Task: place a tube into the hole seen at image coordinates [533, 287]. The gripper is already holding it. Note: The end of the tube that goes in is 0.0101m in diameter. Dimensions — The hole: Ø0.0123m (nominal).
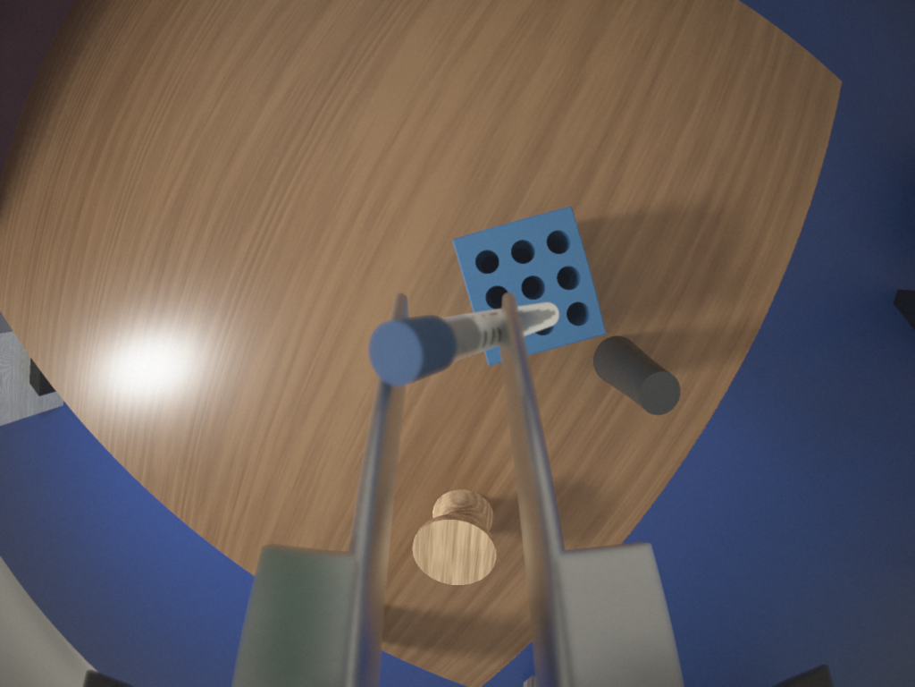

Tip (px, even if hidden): [547, 314]
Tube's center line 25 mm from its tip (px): [529, 319]
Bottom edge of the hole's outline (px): [533, 299]
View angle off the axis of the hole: 2.7 degrees
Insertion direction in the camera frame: [0.13, -0.14, 0.98]
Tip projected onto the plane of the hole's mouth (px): [540, 308]
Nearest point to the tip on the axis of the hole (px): [538, 288]
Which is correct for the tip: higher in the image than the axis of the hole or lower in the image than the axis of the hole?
Lower
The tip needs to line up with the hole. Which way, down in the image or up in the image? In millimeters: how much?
10.5 mm up
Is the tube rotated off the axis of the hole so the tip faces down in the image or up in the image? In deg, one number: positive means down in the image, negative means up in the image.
-0.4
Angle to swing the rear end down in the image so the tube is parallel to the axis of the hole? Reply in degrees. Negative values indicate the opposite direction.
-0.4
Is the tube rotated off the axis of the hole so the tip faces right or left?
Right
